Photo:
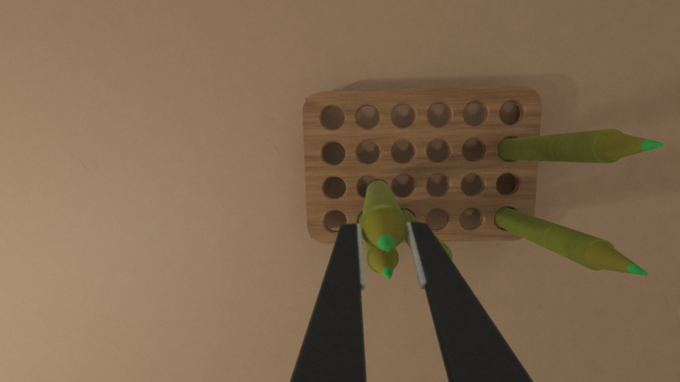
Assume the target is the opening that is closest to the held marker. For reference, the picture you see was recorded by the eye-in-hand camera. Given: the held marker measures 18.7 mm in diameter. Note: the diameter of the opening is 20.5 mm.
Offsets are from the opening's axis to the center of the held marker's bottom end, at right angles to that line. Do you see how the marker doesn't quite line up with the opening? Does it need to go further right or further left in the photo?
It needs to go further left.
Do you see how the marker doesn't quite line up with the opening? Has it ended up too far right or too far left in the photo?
It's ended up too far right.
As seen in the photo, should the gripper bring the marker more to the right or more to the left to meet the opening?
It should bring it more to the left.
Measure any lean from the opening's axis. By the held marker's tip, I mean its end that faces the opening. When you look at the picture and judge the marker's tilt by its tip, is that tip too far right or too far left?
The tip is too far right.
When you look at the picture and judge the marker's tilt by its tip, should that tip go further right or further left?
The tip should go further left.
